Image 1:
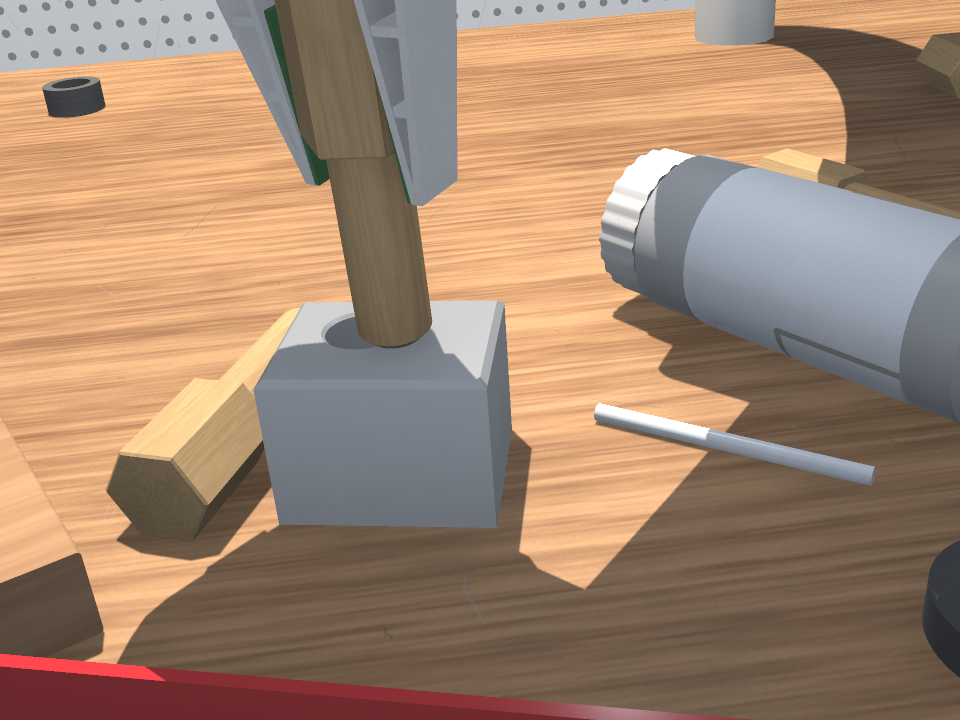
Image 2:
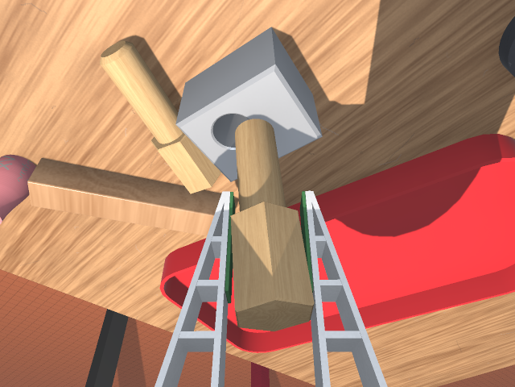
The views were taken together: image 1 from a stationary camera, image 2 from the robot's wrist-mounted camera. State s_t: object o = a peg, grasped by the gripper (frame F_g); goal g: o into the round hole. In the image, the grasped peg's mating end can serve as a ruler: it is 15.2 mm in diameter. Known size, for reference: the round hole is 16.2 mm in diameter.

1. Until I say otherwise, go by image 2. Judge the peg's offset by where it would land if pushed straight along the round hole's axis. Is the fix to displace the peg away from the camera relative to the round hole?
Yes
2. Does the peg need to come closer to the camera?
No.
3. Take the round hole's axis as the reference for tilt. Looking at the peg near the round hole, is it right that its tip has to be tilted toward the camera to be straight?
No
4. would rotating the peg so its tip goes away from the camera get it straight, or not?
yes
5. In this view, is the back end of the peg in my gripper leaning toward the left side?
No
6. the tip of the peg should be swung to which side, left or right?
right
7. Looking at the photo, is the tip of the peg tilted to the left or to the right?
To the left.
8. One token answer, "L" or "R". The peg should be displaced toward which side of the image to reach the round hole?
L
